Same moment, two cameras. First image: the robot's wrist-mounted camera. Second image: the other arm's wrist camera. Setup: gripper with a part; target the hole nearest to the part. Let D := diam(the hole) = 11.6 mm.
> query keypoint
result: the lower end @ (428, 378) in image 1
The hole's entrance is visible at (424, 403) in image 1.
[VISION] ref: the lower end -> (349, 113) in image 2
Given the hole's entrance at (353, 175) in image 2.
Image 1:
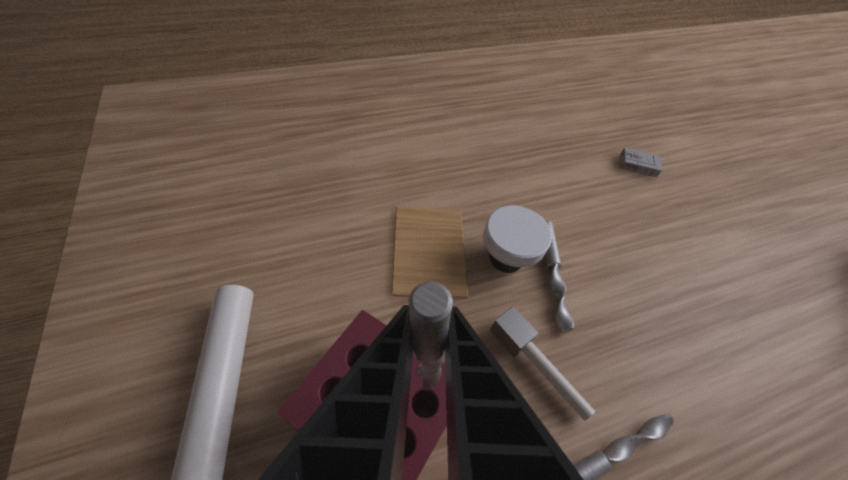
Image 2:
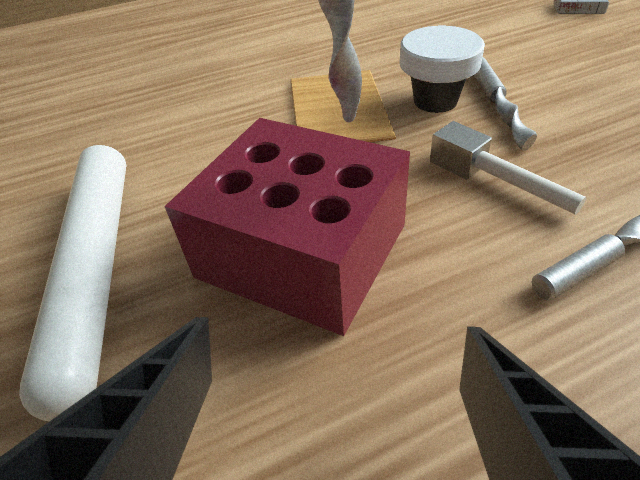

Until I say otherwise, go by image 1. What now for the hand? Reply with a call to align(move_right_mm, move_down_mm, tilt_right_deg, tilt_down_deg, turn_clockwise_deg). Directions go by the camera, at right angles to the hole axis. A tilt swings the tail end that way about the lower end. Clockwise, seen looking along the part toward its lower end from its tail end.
align(0.3, 4.9, 5, -4, 0)
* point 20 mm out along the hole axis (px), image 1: (428, 391)
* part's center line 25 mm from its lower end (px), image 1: (428, 362)
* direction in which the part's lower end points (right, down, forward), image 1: [0.00, 0.53, 0.85]
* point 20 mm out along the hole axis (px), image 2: (352, 122)
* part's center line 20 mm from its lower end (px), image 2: (342, 51)
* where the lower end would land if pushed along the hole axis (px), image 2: (351, 166)
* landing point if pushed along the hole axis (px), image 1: (424, 391)
